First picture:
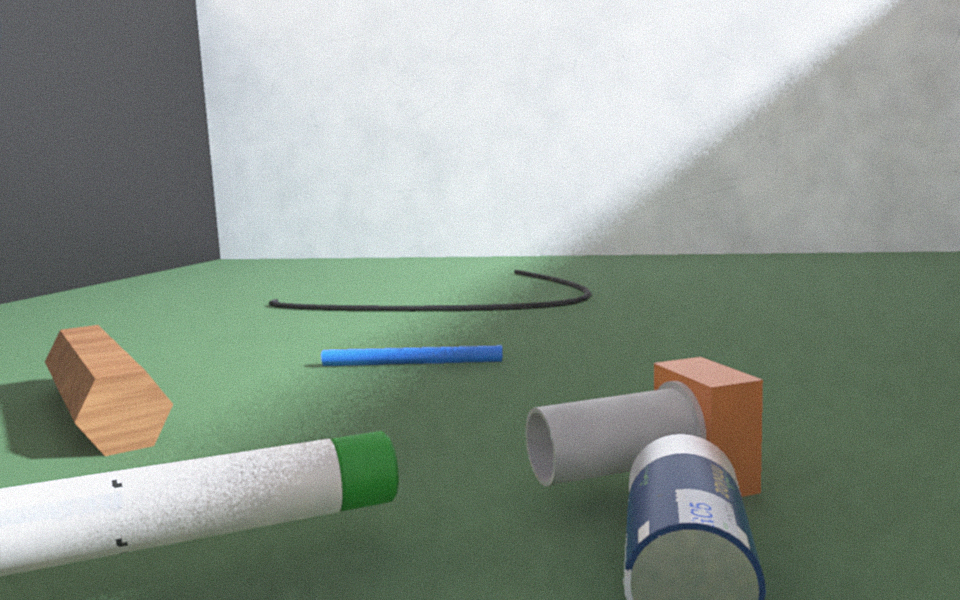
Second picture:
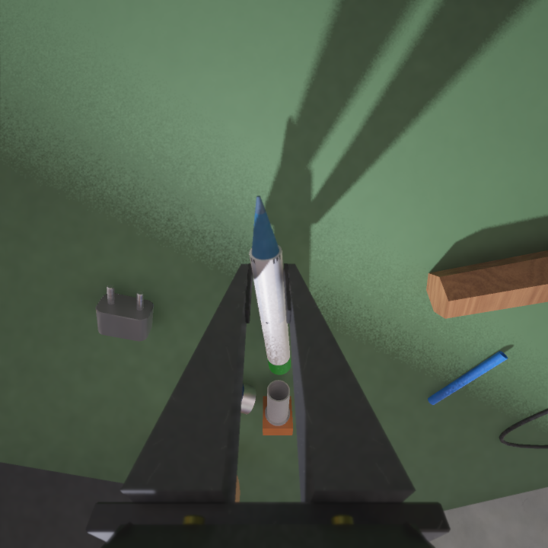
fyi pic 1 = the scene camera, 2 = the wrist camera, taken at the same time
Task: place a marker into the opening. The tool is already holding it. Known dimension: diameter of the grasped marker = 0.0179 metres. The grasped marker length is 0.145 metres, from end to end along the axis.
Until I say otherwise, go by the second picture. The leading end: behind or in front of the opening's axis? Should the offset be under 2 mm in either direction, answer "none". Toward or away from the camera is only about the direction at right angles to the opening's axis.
none

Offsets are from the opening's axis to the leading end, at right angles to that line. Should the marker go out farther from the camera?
Yes

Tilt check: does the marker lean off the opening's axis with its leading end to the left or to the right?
Right

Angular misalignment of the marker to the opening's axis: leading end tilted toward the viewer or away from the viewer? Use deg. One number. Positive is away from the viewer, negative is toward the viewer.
2
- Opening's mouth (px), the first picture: (539,446)
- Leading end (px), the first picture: (389,465)
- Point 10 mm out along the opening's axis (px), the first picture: (505,452)
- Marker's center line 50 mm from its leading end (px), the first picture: (179,501)
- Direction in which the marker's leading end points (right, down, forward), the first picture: [0.91, -0.08, 0.40]
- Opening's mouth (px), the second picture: (278,390)
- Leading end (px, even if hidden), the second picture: (279,365)
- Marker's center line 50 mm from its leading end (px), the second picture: (274,325)
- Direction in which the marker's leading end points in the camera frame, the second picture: [0.10, 0.75, 0.65]
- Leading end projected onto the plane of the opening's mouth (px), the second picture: (278,391)
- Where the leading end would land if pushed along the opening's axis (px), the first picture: (539,442)
